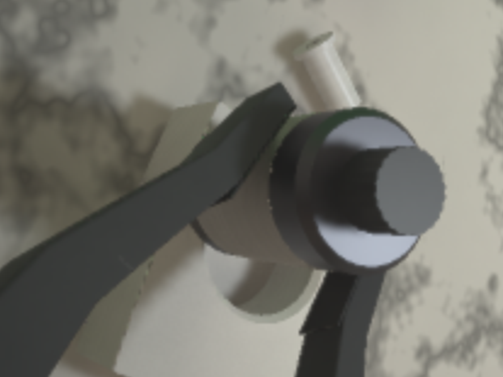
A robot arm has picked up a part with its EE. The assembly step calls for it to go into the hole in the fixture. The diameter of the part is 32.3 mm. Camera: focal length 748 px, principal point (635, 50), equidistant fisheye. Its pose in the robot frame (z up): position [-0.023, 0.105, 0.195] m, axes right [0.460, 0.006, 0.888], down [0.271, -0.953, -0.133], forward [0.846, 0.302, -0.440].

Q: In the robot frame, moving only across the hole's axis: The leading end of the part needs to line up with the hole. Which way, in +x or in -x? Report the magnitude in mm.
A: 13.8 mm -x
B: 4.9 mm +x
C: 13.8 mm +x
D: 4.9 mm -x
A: C

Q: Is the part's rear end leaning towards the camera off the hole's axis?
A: Yes

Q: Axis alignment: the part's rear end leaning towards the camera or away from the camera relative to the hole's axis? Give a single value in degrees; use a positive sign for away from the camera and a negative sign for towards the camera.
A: -7

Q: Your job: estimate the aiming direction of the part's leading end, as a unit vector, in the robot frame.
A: [0.12, 0.02, -0.99]

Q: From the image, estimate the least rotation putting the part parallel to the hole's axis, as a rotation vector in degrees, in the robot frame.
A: [-1, 7, 0]

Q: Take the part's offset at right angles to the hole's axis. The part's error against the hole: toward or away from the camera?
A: Toward

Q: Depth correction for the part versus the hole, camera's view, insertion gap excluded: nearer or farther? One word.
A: farther

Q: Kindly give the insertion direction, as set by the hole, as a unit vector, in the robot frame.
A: [0.00, 0.00, -1.00]

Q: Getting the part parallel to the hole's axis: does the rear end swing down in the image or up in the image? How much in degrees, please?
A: Up, 1 degree
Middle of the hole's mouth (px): (267, 246)
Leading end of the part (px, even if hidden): (235, 190)
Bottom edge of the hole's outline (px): (269, 316)
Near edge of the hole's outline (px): (209, 245)
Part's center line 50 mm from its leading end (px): (342, 191)
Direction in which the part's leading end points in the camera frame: [-0.83, 0.14, 0.54]
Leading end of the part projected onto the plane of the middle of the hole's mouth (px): (228, 190)
